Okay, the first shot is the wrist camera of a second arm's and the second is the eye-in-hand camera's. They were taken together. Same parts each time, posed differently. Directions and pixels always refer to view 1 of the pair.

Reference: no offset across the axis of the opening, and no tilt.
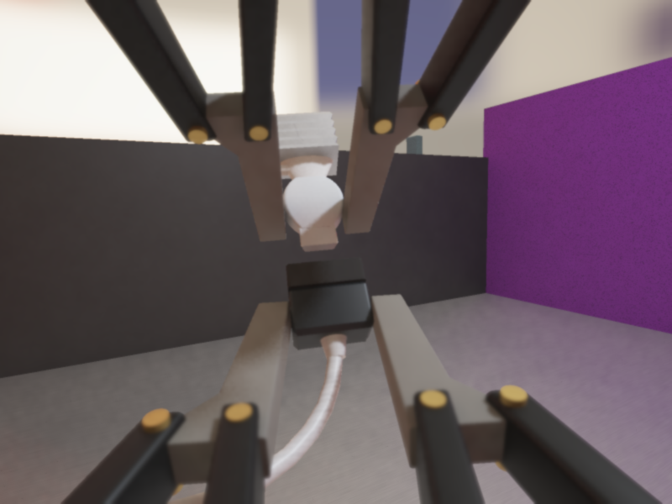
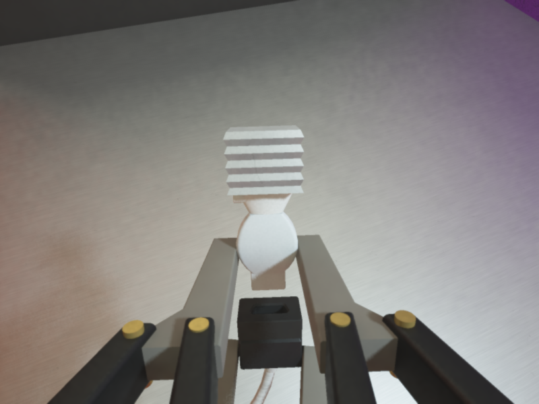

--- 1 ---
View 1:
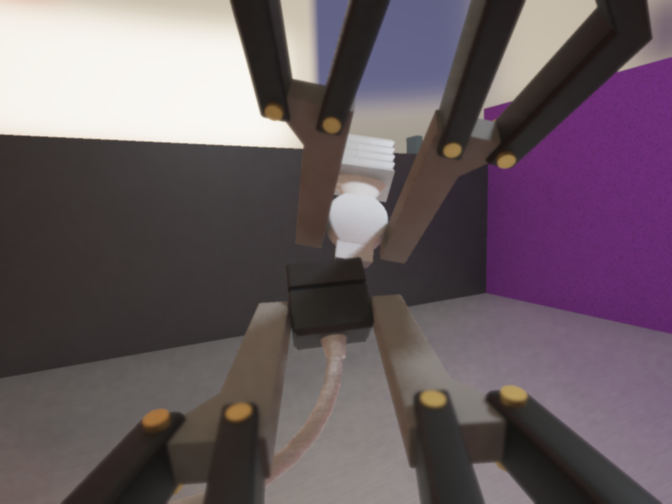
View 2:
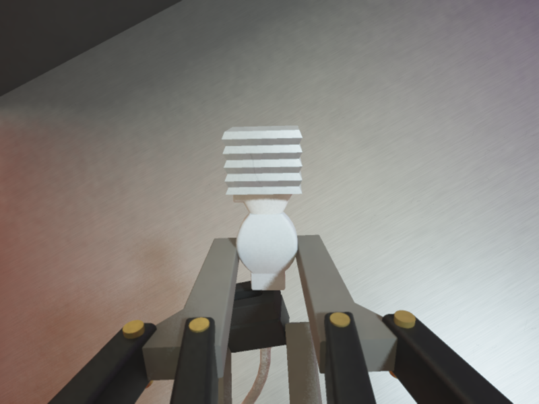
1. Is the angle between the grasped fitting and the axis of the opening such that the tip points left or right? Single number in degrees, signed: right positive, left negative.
-13
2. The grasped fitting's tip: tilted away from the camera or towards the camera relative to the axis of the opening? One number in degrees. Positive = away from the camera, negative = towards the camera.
-9
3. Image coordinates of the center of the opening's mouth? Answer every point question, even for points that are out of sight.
x=323, y=271
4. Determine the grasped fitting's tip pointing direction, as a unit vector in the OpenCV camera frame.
[-0.09, 0.78, -0.62]
